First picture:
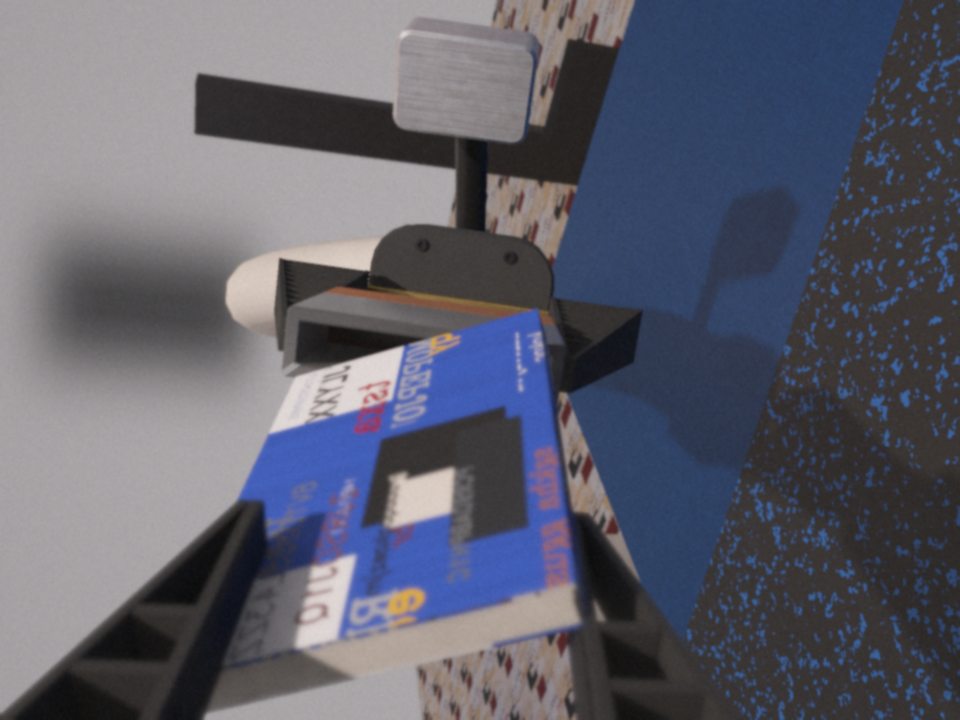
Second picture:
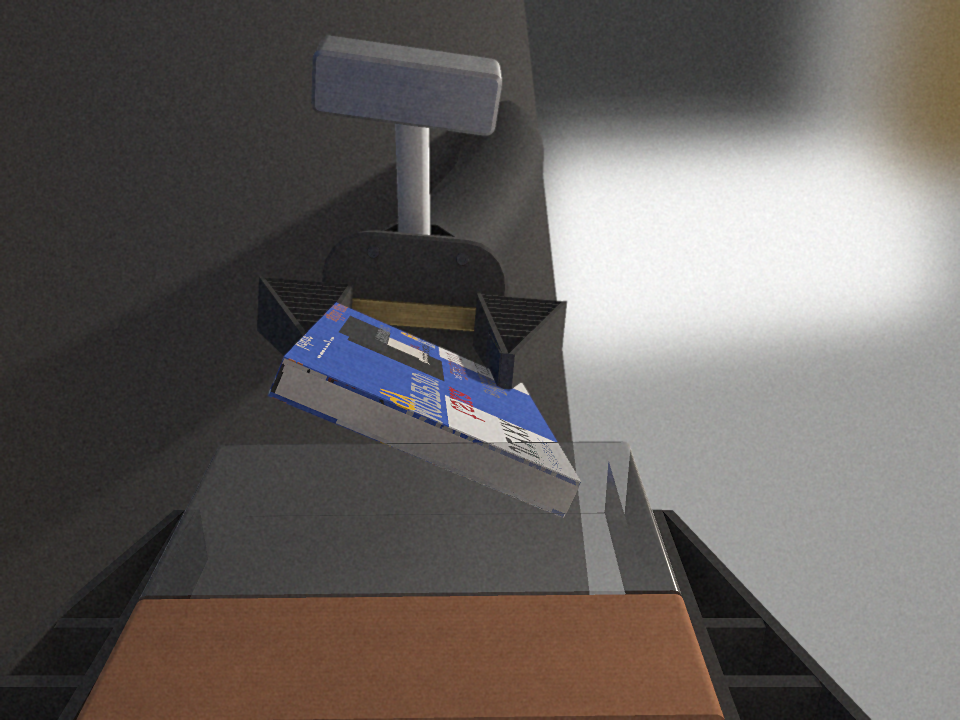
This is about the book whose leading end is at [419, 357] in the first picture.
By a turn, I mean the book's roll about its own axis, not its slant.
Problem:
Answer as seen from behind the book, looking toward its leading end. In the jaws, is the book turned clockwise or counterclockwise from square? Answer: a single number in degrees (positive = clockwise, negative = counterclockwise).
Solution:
-19

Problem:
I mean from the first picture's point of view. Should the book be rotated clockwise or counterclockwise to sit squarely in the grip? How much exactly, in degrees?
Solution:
19° clockwise

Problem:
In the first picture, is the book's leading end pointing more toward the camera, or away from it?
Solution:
away

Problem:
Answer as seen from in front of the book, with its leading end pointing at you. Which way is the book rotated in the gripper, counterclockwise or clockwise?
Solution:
clockwise
